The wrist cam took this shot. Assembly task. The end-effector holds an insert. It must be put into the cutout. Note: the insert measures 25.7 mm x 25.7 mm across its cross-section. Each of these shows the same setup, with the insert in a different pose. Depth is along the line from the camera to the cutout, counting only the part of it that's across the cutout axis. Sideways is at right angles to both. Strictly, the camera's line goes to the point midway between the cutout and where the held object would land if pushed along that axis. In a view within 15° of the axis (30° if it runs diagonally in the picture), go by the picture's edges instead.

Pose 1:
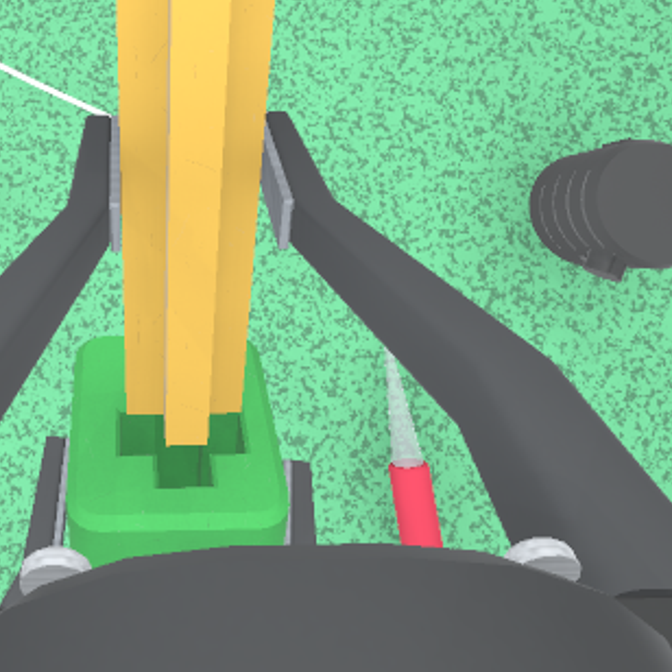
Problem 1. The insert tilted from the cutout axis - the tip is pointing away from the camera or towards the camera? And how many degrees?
0°
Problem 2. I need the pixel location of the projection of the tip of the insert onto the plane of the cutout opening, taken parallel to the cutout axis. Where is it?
x=181, y=429

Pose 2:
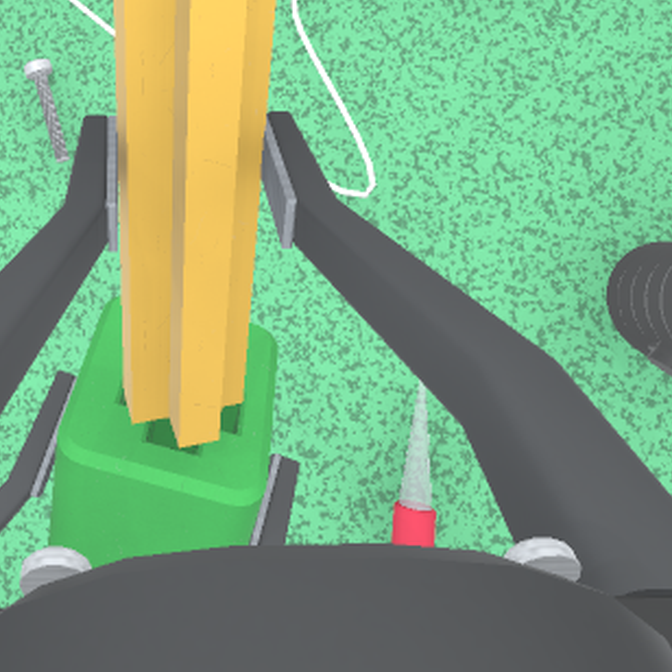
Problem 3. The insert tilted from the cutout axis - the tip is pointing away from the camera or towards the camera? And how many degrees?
0°
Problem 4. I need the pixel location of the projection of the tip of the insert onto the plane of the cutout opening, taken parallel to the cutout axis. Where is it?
x=177, y=425

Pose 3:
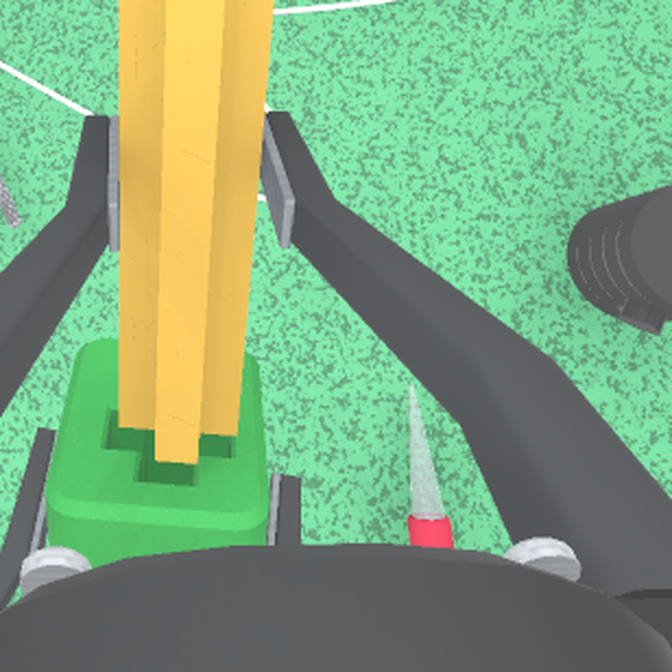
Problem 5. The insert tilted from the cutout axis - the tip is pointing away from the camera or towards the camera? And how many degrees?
0°
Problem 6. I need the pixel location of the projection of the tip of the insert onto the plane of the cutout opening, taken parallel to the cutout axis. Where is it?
x=177, y=451

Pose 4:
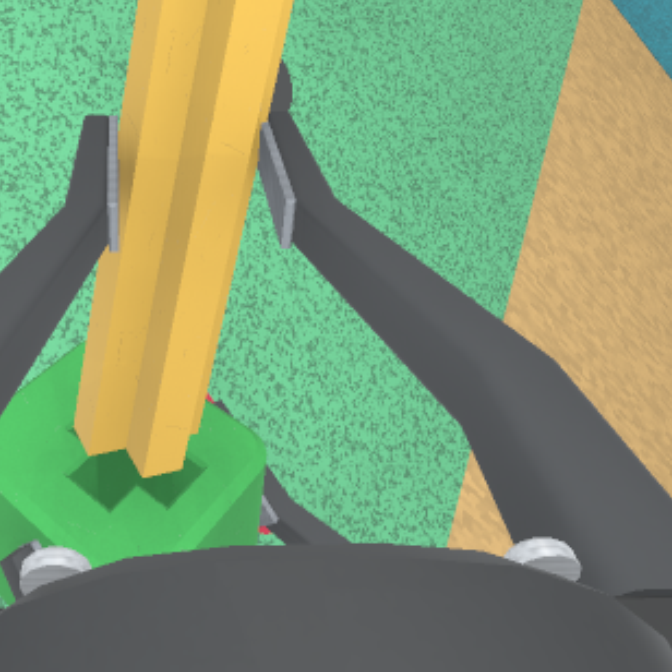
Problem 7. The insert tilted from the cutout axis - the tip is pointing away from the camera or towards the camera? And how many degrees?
towards, 10°
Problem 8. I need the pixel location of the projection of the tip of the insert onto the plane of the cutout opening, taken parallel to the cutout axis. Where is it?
x=136, y=453

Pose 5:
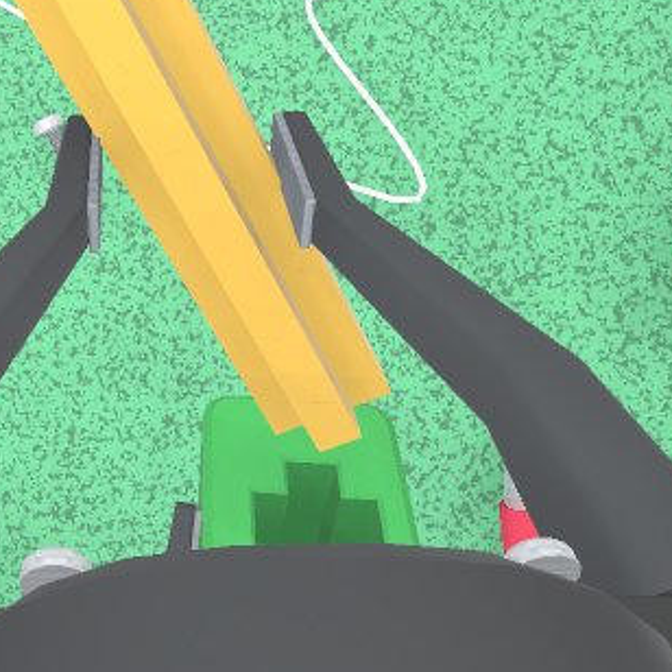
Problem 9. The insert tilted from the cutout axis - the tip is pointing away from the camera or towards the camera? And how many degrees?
towards, 3°
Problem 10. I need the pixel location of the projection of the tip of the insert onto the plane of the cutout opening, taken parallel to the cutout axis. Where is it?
x=310, y=482

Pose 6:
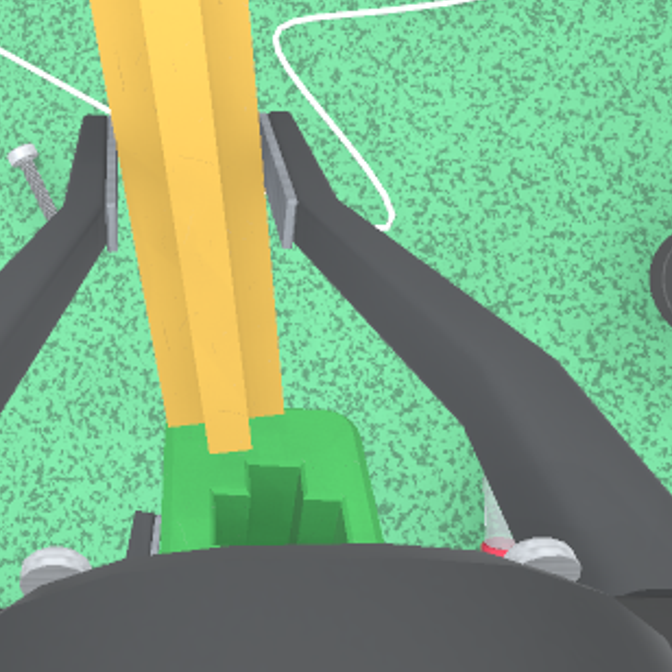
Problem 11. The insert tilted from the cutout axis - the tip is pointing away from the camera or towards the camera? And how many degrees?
towards, 1°
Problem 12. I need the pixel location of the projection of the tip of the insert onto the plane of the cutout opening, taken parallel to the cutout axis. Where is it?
x=219, y=466

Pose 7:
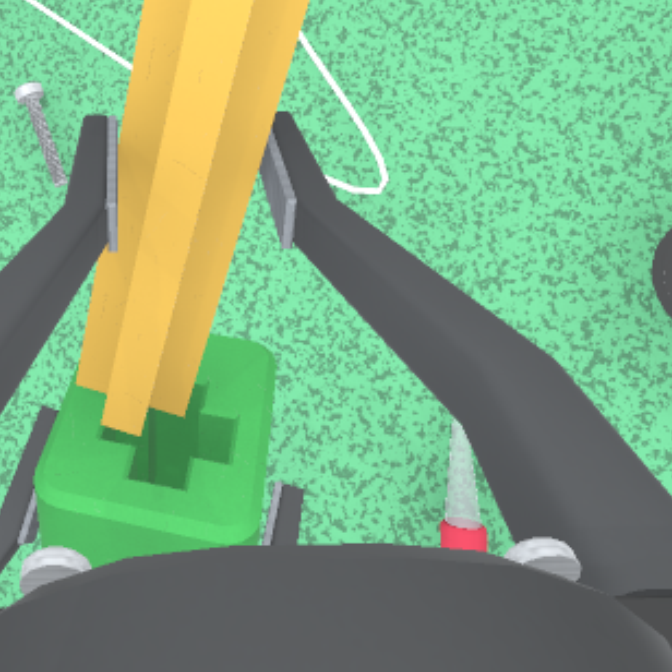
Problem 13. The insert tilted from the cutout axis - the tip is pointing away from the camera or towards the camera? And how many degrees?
away, 2°
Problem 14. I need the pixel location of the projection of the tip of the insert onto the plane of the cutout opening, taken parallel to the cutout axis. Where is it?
x=133, y=401

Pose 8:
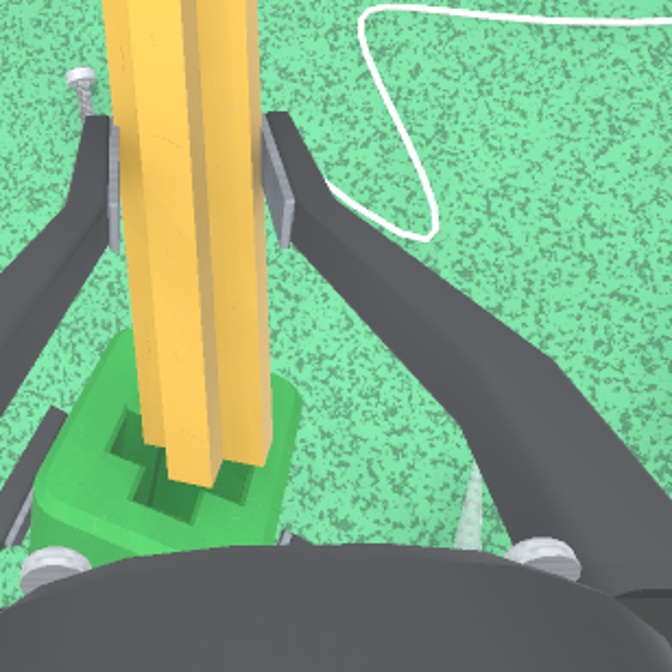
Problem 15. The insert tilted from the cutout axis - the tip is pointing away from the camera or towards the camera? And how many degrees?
towards, 10°
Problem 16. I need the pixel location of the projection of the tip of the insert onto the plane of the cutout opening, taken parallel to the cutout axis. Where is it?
x=204, y=455
